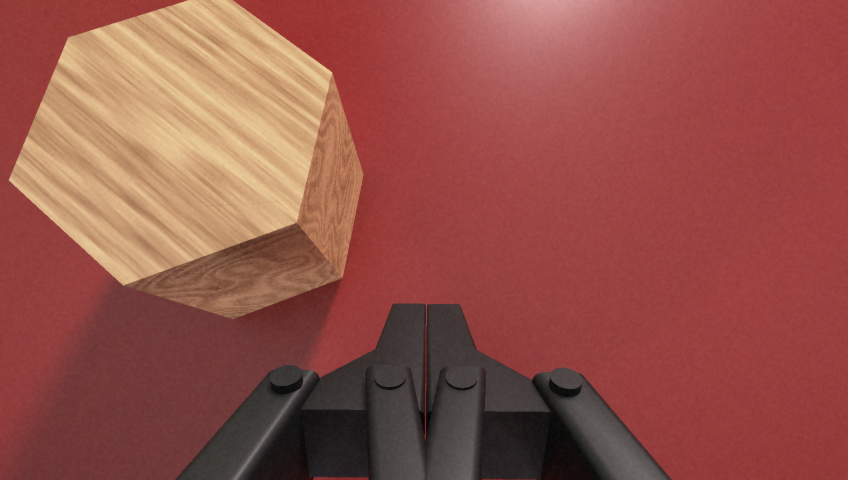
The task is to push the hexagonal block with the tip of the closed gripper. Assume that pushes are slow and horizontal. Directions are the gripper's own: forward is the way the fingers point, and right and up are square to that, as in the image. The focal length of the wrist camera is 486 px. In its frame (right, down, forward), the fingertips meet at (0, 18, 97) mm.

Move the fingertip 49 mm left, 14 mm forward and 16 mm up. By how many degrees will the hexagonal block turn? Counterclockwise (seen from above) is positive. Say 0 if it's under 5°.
-29

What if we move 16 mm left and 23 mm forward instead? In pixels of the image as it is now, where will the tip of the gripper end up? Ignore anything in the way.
(359, 276)

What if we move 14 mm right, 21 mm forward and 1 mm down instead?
(483, 285)
